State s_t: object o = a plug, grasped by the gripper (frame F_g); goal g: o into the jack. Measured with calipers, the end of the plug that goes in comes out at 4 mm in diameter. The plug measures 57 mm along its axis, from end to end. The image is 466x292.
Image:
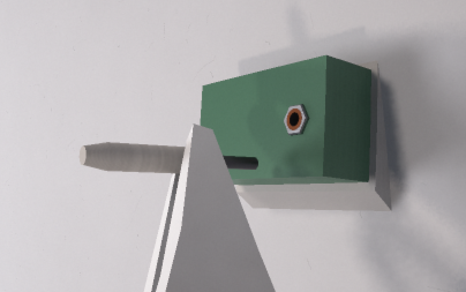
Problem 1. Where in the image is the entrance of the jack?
(294, 119)
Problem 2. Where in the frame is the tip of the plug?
(255, 163)
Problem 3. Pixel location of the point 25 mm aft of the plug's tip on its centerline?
(187, 160)
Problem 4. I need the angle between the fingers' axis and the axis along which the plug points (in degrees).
65
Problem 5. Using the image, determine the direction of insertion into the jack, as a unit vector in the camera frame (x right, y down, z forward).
[0.84, 0.12, 0.53]
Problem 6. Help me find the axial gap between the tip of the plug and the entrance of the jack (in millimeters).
5.5
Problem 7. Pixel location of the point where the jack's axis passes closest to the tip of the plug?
(281, 116)
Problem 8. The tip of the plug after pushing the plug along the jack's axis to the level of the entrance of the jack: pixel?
(269, 165)
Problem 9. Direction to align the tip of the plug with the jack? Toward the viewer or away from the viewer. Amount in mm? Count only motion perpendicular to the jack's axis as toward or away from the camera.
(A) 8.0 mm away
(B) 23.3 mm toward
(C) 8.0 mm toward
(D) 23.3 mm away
C
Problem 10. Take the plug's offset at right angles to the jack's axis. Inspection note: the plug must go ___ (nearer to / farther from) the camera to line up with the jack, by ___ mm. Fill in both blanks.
Nearer to, 8.0 mm
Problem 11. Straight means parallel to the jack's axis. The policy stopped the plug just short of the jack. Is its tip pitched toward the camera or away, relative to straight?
Its tip is pitched toward the camera.
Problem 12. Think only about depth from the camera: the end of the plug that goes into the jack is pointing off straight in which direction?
Toward the camera
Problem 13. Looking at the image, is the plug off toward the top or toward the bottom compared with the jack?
It's off toward the bottom of the image.
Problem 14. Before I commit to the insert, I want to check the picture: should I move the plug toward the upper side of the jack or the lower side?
Move it toward the upper side in the picture.
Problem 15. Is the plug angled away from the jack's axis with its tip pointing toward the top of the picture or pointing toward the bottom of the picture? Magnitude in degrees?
4 deg up
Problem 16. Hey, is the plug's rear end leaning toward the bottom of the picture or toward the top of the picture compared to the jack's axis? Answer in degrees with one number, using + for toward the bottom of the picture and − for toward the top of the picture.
4
